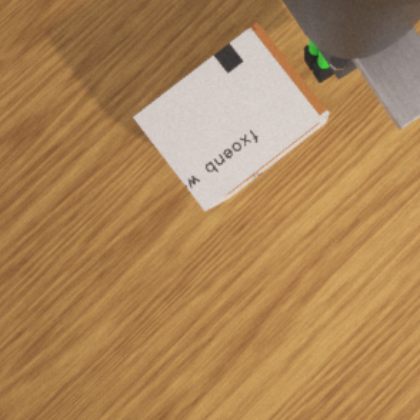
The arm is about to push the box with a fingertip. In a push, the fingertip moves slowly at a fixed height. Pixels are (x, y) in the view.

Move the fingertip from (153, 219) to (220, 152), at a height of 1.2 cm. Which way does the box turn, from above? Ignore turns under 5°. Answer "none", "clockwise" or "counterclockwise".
none
